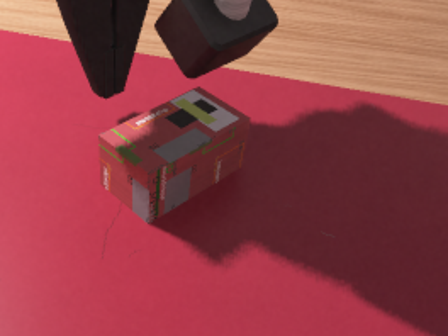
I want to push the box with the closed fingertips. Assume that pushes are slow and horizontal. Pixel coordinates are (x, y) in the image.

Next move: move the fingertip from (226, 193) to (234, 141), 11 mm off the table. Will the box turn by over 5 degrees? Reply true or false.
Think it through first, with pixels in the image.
In the image, it goes mostly up.
The center of mass is at (174, 151). Projected to the push's height, it's at (174, 157).
The push's line passes right of the center of mass.
Pushing up, right of the center of mass, turns it counterclockwise.
Answer: true
